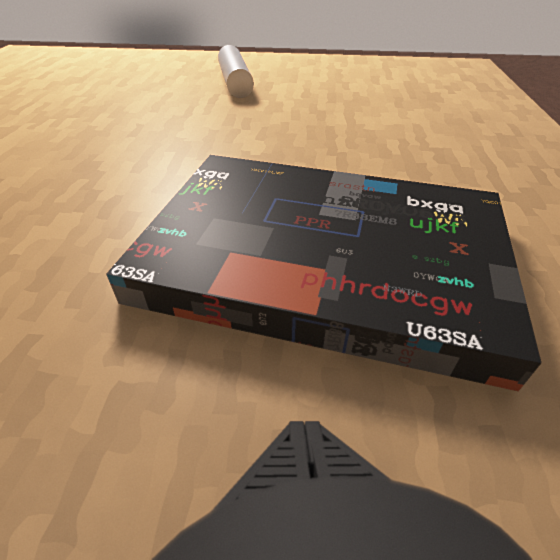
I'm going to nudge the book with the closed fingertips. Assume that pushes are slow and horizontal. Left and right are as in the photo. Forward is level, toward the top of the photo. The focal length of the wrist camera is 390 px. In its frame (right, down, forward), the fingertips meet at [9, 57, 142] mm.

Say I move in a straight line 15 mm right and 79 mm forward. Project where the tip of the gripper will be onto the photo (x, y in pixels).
[327, 285]

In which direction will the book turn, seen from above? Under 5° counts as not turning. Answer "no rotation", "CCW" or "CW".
no rotation

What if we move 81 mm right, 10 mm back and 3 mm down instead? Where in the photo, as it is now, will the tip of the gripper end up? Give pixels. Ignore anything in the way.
[535, 469]

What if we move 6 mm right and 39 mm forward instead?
[312, 349]

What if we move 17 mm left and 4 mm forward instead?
[258, 424]

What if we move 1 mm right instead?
[307, 436]
